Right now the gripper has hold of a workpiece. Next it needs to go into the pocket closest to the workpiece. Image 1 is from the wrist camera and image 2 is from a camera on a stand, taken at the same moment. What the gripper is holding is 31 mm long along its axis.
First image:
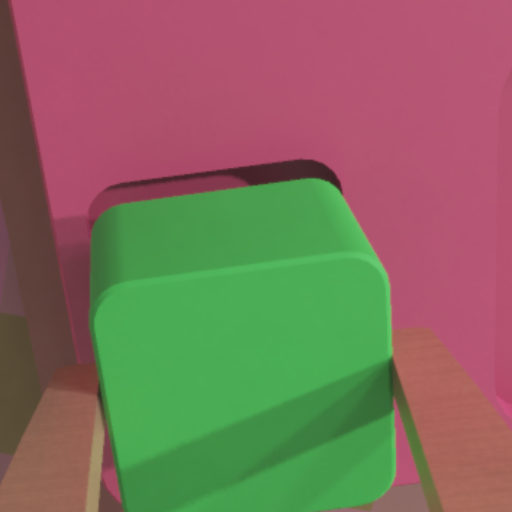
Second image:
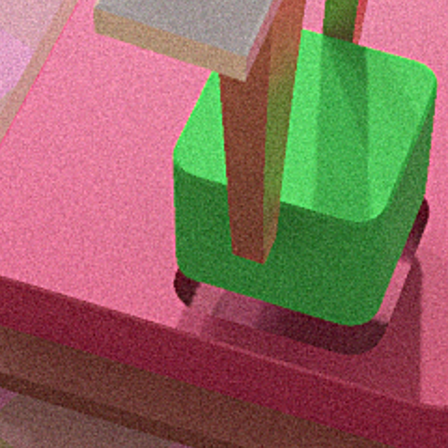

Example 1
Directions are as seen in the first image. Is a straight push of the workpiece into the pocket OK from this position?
Yes. It's lined up and straight, so slide it straight in.
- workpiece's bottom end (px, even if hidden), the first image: (228, 308)
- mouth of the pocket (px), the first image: (224, 292)
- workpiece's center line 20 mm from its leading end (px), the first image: (241, 365)
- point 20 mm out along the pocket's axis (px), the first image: (235, 345)
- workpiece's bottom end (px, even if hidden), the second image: (303, 222)
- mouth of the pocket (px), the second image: (303, 246)
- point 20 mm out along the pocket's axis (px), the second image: (306, 182)
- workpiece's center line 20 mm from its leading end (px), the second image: (305, 156)
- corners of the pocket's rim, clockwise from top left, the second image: (239, 136), (438, 194), (372, 363), (162, 300)
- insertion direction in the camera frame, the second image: [-0.06, 0.60, 0.80]
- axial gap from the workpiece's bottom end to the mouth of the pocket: 0.7 cm
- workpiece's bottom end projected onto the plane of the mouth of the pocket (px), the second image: (302, 245)
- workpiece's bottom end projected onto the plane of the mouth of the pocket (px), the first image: (224, 290)
